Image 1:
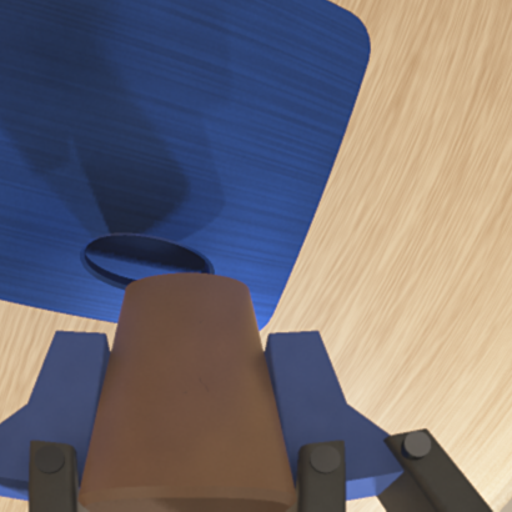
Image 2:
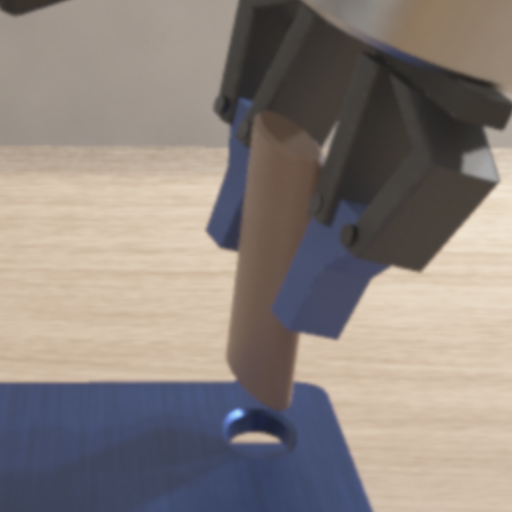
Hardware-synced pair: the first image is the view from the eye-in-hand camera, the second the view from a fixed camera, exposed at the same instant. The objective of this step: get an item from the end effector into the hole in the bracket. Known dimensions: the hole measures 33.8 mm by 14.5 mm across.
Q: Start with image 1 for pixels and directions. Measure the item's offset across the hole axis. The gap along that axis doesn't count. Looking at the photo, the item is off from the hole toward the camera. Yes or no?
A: No
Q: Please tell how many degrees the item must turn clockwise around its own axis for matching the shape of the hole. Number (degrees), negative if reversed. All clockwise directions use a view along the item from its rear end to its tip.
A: +19
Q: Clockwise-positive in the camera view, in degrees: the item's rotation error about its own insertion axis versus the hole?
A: -19°
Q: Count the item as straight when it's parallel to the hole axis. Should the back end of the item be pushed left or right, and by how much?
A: Right, 13°
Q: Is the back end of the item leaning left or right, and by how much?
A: Left, 13°
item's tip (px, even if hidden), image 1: (187, 289)
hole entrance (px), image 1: (149, 266)
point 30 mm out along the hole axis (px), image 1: (175, 334)
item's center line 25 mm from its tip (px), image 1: (187, 355)
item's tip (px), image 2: (256, 381)
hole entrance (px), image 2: (259, 432)
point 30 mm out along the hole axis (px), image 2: (261, 302)
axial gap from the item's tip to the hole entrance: 9.6 mm
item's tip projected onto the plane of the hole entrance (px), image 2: (256, 421)
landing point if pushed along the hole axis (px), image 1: (178, 271)
